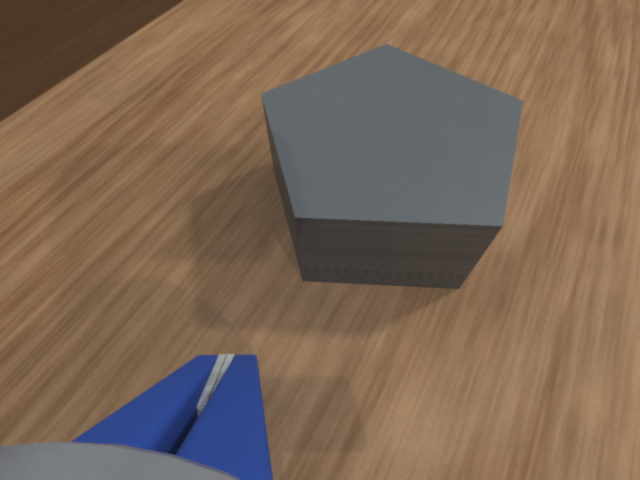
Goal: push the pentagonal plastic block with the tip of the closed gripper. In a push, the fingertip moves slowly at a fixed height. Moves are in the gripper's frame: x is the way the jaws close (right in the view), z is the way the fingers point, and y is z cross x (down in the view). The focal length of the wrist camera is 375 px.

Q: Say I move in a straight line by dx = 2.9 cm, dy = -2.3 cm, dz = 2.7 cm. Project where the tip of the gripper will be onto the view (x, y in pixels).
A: (327, 249)

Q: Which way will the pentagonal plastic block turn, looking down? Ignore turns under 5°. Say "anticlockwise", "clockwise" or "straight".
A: straight
